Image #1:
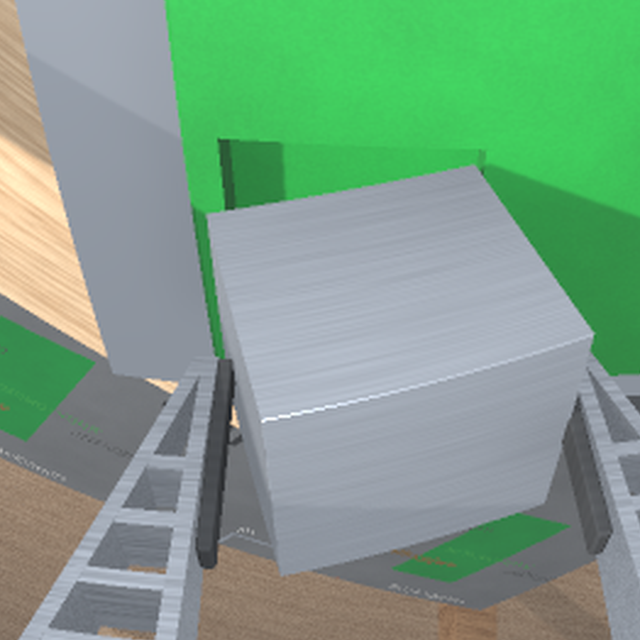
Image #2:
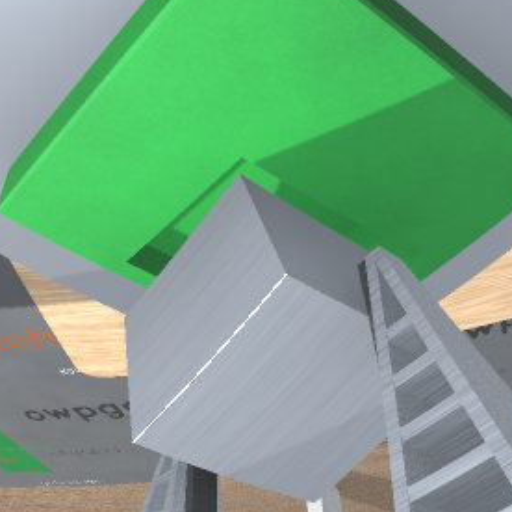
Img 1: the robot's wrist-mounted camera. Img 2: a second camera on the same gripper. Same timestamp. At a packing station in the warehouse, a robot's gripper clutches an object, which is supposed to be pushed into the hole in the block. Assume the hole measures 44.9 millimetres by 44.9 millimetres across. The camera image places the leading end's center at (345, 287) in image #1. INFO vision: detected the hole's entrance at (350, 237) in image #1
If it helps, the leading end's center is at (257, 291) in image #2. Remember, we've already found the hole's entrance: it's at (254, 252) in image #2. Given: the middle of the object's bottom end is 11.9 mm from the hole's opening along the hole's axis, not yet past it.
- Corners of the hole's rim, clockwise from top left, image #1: (217, 138), (486, 149), (461, 315), (236, 304)
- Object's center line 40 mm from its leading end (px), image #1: (426, 471)
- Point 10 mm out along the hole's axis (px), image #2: (256, 284)
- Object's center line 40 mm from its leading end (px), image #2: (302, 407)
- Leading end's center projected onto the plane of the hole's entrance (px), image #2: (254, 253)
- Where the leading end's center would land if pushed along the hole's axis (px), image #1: (349, 238)
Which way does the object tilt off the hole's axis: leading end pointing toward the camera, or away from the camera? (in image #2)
Away
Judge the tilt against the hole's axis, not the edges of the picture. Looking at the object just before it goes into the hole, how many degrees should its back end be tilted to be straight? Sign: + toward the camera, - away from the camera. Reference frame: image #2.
-18.2°
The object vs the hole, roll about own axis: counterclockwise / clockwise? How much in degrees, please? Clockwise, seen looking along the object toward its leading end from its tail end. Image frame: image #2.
0.0°
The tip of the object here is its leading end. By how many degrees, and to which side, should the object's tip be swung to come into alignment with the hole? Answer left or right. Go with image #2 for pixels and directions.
9.5 degrees, right
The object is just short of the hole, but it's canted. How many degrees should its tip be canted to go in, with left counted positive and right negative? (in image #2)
-9.5°
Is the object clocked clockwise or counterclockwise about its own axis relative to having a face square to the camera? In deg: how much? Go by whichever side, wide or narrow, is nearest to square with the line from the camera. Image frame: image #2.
Counterclockwise, 35.4°
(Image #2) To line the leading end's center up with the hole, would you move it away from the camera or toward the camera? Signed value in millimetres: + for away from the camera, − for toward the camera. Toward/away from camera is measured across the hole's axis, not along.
-0.2
